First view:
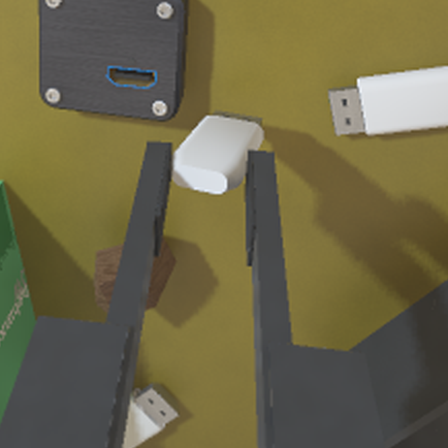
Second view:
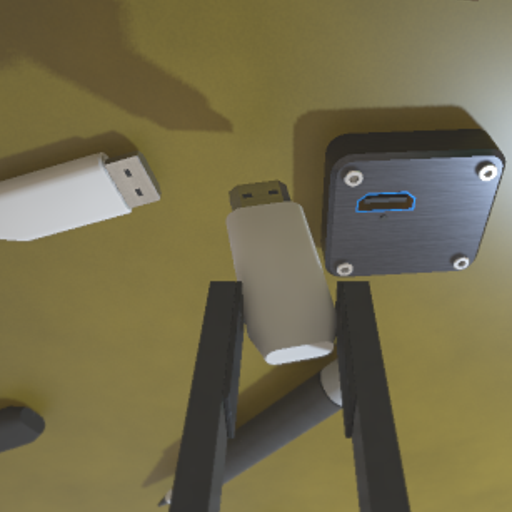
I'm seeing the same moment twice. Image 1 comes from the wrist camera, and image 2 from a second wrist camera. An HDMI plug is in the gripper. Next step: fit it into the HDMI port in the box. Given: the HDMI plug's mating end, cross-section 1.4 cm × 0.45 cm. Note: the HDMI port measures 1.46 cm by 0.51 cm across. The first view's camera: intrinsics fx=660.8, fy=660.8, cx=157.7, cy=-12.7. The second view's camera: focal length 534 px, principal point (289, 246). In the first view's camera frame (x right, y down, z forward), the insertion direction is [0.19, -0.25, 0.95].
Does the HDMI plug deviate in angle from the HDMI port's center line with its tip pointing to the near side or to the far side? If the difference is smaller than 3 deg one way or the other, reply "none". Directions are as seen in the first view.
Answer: Far side
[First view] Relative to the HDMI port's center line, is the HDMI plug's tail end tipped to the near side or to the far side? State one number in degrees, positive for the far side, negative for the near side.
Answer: -5
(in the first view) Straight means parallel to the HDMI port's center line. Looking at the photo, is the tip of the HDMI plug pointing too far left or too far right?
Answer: It's pointing too far right.
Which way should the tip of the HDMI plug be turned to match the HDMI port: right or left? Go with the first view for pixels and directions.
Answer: Left
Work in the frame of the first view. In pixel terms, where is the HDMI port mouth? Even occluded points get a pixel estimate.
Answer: (131, 77)
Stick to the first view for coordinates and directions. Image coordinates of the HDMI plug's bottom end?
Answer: (238, 121)
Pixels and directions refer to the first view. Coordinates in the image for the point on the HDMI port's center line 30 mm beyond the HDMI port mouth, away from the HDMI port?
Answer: (105, 120)
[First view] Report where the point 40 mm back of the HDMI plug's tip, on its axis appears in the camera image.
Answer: (205, 170)
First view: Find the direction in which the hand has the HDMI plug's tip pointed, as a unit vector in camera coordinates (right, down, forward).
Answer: [0.31, -0.10, 0.94]
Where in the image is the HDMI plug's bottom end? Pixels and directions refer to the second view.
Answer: (257, 188)
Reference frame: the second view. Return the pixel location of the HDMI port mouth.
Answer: (386, 201)
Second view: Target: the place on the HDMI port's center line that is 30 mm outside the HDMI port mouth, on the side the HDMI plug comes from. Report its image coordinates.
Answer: (415, 283)
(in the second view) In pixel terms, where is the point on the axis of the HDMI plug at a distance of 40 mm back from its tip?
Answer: (293, 327)
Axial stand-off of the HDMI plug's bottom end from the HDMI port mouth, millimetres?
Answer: 3.4 mm
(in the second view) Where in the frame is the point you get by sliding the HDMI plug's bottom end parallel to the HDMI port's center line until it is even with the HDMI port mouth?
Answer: (256, 180)
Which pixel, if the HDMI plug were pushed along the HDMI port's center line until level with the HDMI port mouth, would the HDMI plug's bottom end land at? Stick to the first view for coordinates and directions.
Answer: (239, 116)
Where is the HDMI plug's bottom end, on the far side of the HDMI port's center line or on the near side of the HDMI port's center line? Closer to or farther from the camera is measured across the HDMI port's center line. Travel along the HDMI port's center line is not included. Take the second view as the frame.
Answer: Near side
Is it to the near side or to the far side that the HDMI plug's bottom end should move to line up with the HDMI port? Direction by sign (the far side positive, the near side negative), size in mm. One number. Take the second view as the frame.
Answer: 15.4
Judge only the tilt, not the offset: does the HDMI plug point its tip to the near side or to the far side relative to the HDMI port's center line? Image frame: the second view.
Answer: Near side
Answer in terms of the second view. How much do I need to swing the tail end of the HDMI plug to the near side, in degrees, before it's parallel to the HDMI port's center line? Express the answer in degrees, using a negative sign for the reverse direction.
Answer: 9
